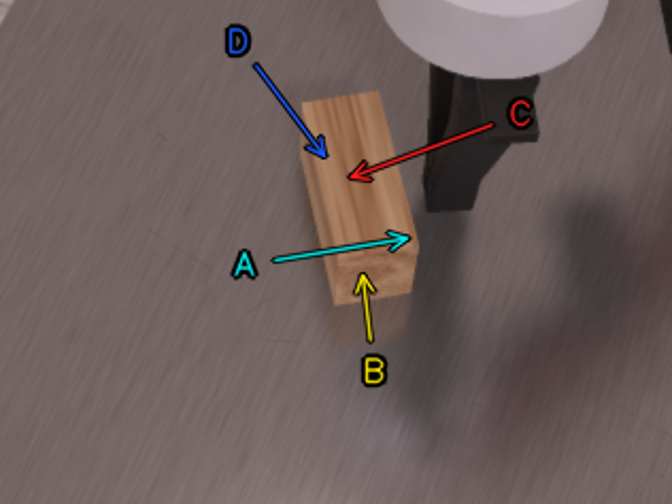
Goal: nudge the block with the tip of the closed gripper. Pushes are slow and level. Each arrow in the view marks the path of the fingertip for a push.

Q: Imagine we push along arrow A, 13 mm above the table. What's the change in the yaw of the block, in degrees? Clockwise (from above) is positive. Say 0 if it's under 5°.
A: -55
